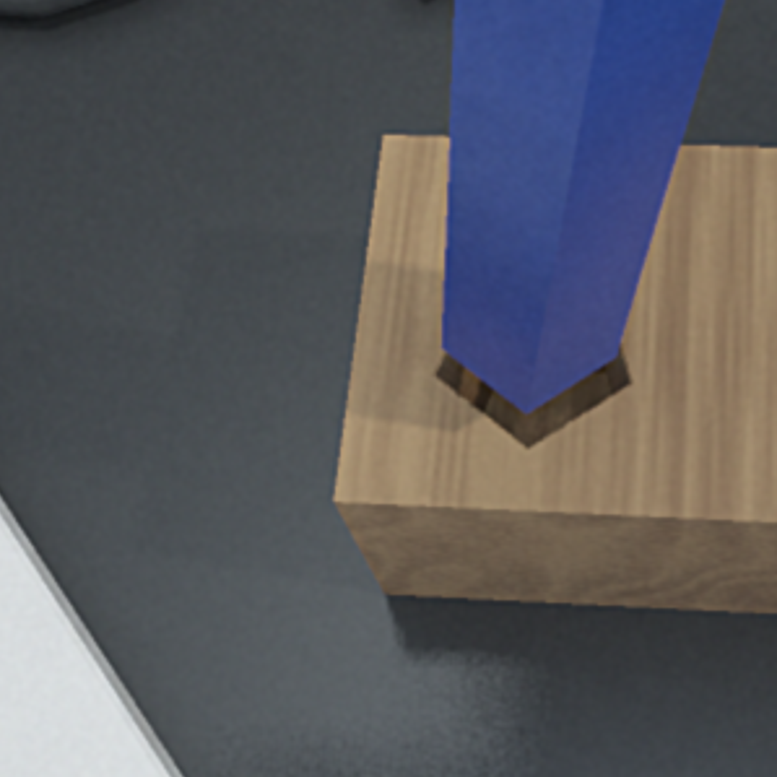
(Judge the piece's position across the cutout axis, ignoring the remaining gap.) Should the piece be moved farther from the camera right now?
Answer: Yes
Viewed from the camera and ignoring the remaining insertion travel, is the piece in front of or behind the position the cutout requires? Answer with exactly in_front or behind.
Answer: in_front
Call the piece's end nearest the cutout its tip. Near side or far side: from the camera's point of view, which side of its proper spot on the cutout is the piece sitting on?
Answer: Near side
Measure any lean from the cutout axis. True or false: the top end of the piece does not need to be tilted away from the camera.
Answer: False
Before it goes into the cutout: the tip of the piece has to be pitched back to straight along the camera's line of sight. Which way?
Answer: Toward the lens
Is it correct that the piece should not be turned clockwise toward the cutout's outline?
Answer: No
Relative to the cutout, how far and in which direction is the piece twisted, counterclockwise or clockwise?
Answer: It's twisted 2° counterclockwise.
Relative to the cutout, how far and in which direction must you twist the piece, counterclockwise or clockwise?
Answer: Twist it 2° clockwise.
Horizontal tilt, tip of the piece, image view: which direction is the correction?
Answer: Right
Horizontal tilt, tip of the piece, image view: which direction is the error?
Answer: Left
